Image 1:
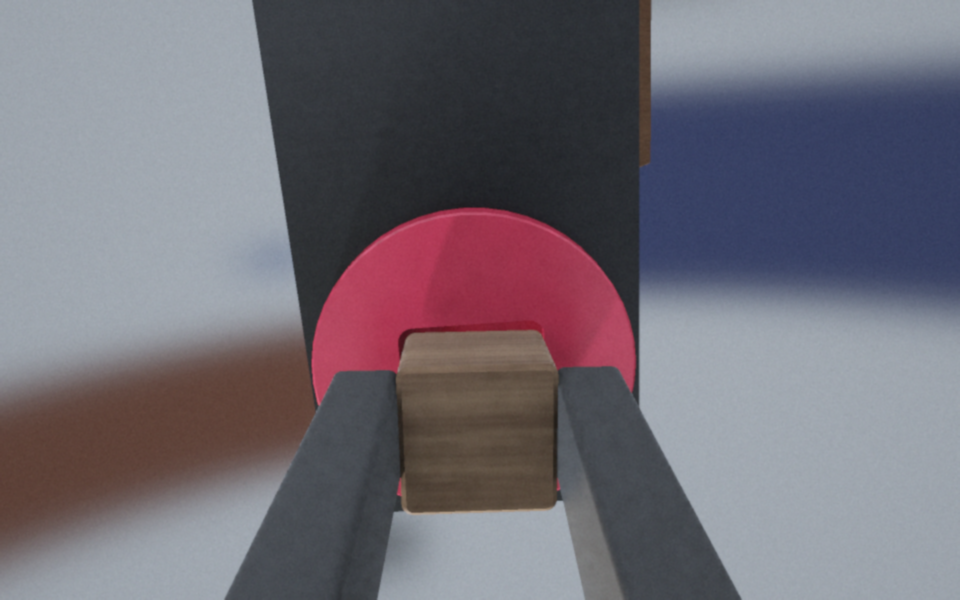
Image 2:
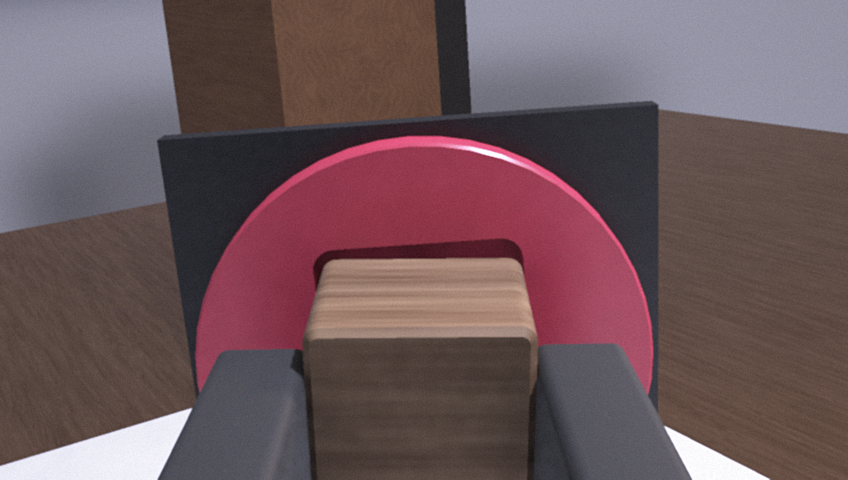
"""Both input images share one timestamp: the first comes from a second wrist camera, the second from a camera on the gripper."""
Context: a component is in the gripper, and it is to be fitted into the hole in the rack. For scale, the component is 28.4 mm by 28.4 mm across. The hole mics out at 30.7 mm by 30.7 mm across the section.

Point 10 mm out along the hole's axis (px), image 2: (424, 370)
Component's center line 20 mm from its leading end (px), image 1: (478, 434)
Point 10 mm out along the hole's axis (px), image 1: (475, 413)
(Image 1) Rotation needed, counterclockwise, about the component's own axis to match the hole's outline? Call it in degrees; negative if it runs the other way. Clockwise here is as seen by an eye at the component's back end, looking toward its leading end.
3
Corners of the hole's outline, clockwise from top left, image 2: (310, 251), (522, 236), (530, 428), (331, 441)
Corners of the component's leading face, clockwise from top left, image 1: (410, 336), (537, 333), (537, 451), (414, 454)
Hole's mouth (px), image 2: (423, 342)
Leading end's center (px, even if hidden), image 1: (475, 394)
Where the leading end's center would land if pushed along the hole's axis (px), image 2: (423, 342)
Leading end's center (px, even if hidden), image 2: (423, 345)
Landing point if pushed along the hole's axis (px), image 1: (475, 392)
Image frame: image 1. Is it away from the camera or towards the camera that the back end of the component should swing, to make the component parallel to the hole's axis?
Away
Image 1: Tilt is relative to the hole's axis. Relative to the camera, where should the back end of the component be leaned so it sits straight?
Away from the camera
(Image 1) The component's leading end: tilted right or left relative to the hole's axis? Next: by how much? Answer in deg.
Left, 1 deg
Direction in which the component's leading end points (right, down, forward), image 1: [-0.03, -0.21, 0.98]
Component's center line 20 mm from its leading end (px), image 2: (421, 418)
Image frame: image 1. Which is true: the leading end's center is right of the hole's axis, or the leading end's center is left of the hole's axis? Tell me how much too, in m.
0.0000 m
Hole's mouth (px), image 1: (475, 391)
